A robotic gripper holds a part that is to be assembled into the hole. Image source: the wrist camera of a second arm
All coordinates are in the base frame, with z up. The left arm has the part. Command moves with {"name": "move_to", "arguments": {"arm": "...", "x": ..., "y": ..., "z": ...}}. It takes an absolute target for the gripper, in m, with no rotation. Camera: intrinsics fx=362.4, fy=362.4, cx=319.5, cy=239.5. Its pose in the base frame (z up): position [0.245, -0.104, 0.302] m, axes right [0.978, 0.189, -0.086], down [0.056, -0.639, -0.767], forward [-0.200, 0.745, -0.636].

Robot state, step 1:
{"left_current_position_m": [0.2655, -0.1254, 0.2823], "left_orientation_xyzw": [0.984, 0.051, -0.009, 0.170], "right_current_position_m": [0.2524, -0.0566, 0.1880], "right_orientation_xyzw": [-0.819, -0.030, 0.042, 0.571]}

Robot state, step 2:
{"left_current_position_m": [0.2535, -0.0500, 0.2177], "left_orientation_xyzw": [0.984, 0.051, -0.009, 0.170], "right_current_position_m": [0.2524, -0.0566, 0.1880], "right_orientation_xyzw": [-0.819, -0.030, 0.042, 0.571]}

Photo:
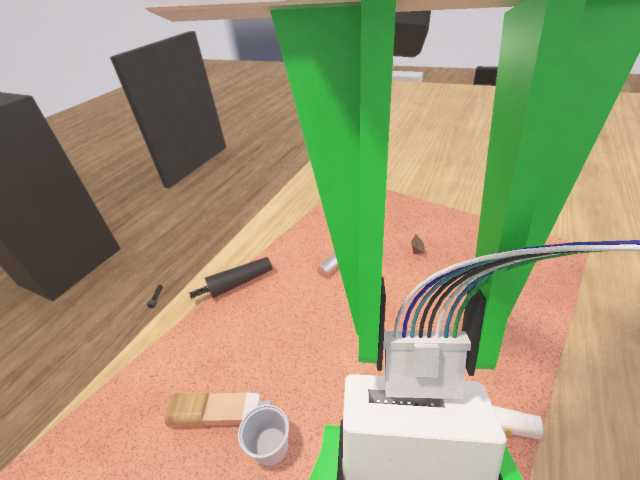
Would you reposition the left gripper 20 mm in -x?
{"name": "move_to", "arguments": {"arm": "left", "x": 0.2335, "y": -0.0500, "z": 0.2177}}
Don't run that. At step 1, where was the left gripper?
[0.2655, -0.1254, 0.2823]
